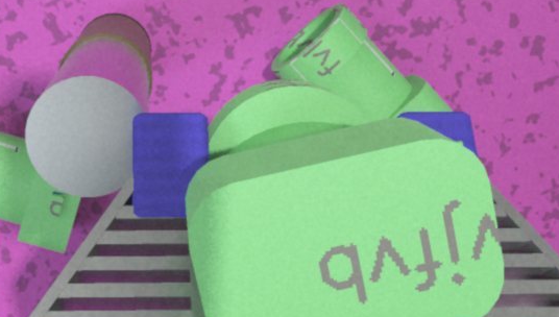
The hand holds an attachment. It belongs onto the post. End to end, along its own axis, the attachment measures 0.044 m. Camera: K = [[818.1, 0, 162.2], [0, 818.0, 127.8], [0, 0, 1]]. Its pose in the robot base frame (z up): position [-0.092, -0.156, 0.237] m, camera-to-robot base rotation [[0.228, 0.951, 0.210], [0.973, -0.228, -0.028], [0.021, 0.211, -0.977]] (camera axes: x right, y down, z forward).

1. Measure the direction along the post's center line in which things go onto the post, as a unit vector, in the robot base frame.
[0.00, 0.00, -1.00]

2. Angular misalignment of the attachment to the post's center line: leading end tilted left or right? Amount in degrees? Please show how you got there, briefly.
Leading end at (285, 164)
30 mm back along its center line: (321, 219)
If it were straight, that would be at (328, 229)
The difference has a component of 6.9 px left
At about 8.52 px/mm, that's 6.9 / 8.52 = 0.8 mm
Its rear end leans asin(0.8 / 30) = 2° that way, so its leading end points right
=> right, 2°

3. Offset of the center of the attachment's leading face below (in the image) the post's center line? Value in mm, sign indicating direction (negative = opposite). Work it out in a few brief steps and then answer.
Leading end at (285, 164), post at (87, 137)
Gap along the axis ≈ 1.9 mm
Pushed straight on, it lands at (283, 161)
Its miss has a component of 25.0 px down in the image
Scale that way ≈ 6.3 px/mm
Offset = 25.0 / 6.3 = 4.0 mm
=> 4.0

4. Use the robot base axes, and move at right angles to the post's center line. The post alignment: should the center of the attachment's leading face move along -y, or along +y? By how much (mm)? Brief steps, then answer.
Move right ≈ -30.2 mm, along [0.23, 0.97, 0.00]
Move down in the image ≈ -4.0 mm, along [0.97, -0.23, 0.00]
y: -30.2 × 0.97 + -4.0 × -0.23 = -28.4 mm
=> -y, 28.4 mm

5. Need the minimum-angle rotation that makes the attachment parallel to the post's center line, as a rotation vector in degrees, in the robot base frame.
[-1, 3, 0]

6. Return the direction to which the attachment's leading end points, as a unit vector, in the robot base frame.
[0.05, 0.02, -1.00]

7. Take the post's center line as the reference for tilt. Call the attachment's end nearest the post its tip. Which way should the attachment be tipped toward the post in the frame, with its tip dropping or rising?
rising
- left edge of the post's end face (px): (25, 137)
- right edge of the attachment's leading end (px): (371, 164)
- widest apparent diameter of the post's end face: 125 px
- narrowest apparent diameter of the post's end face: 120 px
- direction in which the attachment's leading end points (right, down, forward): [0.01, -0.17, 0.99]
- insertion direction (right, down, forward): [-0.02, -0.21, 0.98]
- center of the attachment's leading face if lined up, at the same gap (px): (86, 140)
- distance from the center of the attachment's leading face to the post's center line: 30.4 mm
